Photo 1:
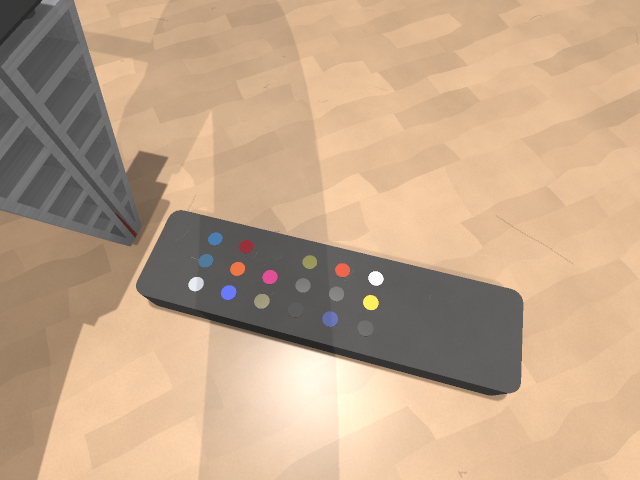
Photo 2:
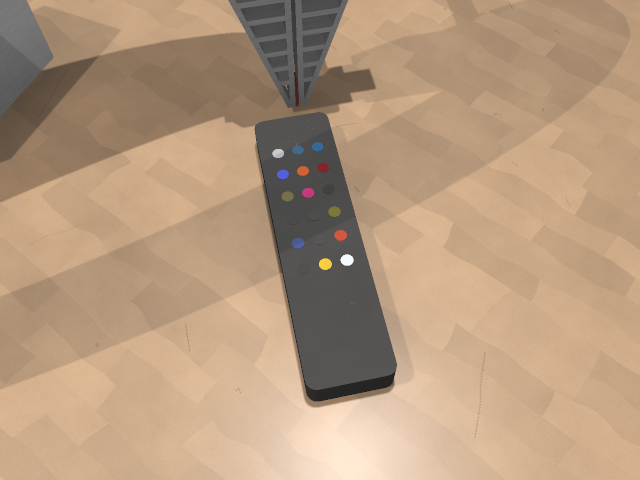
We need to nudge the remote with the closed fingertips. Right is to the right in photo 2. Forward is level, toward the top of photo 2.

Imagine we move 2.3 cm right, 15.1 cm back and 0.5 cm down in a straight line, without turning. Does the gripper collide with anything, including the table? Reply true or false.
true
